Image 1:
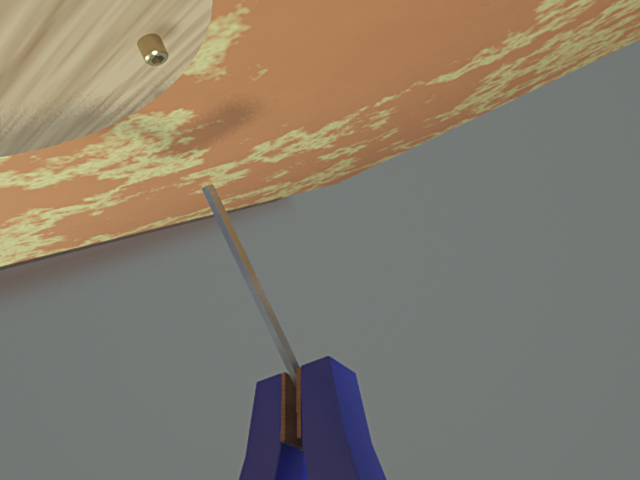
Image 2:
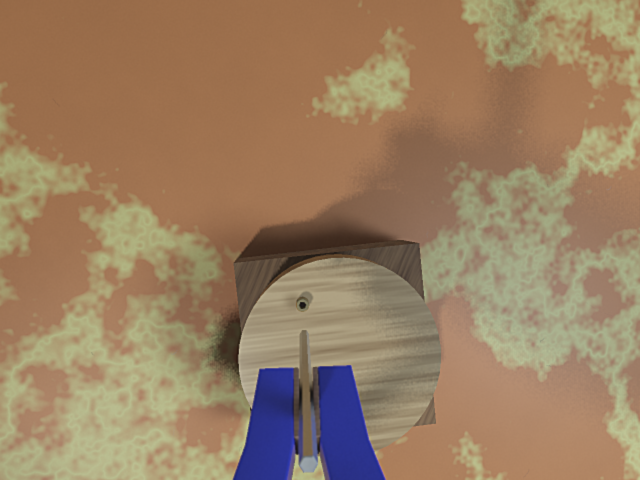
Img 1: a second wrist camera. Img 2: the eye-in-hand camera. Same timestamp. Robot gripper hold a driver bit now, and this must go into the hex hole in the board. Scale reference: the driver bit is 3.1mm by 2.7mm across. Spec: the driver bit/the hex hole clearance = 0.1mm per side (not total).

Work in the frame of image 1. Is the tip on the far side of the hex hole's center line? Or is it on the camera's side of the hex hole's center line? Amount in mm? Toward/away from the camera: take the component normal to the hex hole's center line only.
2.6 mm to the camera's side
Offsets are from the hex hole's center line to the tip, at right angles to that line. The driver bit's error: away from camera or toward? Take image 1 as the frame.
Toward the camera.
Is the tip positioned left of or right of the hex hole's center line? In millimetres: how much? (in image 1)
2.1 mm left
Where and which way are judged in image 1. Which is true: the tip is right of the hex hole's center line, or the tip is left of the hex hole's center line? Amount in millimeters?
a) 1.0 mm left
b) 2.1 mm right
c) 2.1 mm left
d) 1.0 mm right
c
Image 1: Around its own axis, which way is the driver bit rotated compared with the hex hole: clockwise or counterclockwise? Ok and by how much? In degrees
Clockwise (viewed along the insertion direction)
Can't tell exactly from this view: somewhere between 9.0° clockwise and 22.0° counterclockwise. I'd look again from closer, or from another side.
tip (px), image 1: (207, 186)
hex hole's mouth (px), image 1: (157, 59)
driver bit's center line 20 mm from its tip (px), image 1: (245, 266)
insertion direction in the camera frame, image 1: [-0.43, -0.90, 0.03]
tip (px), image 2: (304, 333)
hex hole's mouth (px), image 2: (302, 305)
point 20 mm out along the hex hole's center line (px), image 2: (302, 315)
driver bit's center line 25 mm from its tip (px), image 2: (305, 357)
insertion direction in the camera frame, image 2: [-0.05, -0.04, 1.00]
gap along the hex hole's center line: 33.1 mm
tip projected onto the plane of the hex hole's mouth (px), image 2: (303, 313)
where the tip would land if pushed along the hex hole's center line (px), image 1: (146, 56)
